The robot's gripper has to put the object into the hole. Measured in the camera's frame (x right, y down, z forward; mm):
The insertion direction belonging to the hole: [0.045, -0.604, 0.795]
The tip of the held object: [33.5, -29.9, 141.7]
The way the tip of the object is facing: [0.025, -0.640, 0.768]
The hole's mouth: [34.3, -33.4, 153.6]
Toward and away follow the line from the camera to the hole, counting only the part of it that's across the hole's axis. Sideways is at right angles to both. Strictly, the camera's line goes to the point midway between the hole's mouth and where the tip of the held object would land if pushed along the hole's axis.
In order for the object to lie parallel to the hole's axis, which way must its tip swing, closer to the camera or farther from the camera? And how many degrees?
farther, 2.8°
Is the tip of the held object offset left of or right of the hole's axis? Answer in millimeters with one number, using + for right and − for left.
+1.5
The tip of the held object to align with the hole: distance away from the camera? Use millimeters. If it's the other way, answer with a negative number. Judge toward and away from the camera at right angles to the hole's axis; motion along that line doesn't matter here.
+4.2
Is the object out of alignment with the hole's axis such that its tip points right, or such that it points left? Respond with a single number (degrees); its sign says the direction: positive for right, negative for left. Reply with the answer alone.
0.0
